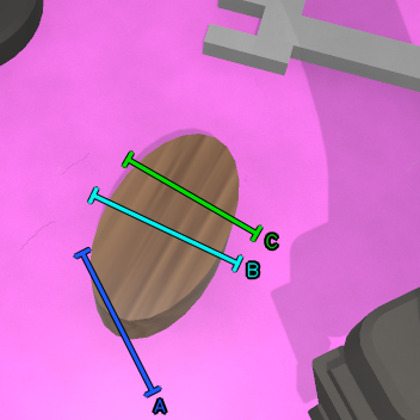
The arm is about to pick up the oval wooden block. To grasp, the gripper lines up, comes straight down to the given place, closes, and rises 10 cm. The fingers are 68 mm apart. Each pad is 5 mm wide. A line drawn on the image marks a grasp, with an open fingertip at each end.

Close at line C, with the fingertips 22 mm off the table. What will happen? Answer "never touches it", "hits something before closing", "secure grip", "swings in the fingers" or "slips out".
secure grip
